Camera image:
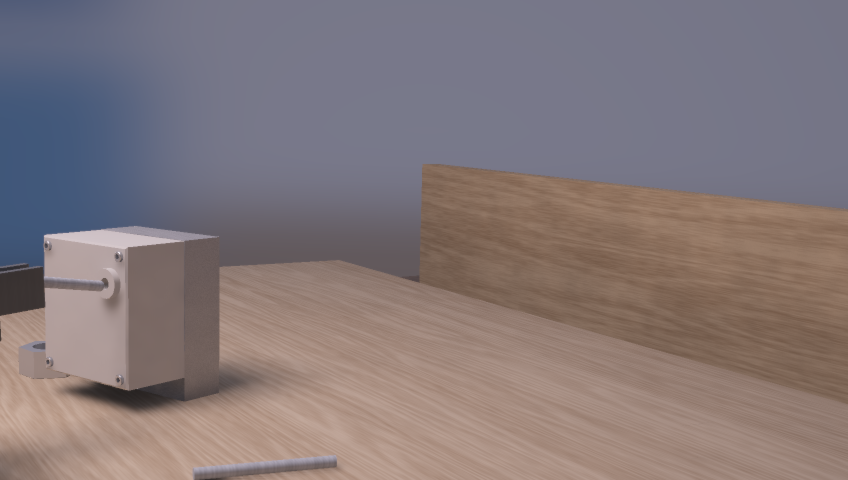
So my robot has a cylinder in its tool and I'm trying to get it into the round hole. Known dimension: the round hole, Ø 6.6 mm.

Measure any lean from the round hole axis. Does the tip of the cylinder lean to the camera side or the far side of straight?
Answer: It leans to the far side, by 13°.
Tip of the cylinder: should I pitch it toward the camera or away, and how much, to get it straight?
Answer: Toward, 13°
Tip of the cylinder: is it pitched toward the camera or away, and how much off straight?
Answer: Away, 13°
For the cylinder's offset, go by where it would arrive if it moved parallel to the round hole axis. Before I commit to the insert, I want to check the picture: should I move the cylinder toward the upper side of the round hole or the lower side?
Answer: Move it toward the upper side in the picture.
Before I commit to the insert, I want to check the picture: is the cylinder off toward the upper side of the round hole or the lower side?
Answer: It's off toward the lower side in the picture.
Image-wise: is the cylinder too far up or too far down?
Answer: Too far down
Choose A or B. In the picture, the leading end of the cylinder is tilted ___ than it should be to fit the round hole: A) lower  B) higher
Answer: A
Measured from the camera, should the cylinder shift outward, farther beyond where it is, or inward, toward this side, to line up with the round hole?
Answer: Outward
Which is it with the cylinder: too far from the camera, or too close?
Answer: Too close to the camera, 10.1 mm.
